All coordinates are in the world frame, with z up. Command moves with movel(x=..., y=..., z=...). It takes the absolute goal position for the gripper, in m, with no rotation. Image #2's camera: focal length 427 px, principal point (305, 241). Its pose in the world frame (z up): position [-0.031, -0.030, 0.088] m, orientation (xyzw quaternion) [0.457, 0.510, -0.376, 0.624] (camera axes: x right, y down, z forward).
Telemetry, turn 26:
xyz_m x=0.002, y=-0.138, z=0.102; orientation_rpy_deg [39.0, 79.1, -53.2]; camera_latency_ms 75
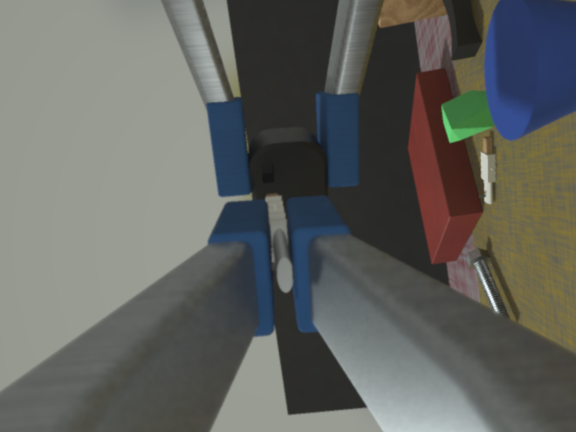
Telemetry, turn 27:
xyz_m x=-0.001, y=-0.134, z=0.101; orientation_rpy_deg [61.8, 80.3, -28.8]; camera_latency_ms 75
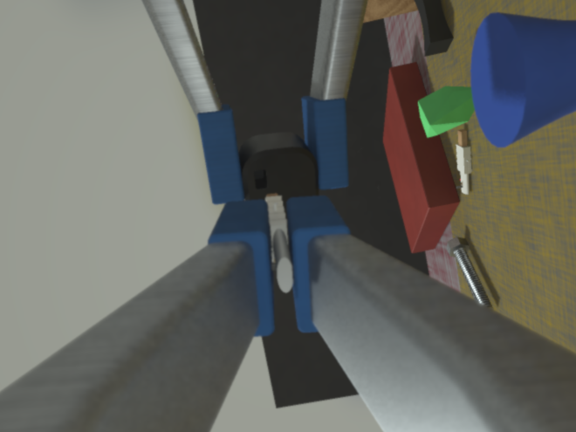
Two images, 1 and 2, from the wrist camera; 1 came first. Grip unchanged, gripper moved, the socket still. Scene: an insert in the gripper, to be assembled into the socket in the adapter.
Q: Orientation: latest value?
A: [61.8, 80.3, -28.8]
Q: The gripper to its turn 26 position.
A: movel(x=0.002, y=-0.138, z=0.102)
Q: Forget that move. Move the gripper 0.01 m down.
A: movel(x=-0.001, y=-0.134, z=0.091)
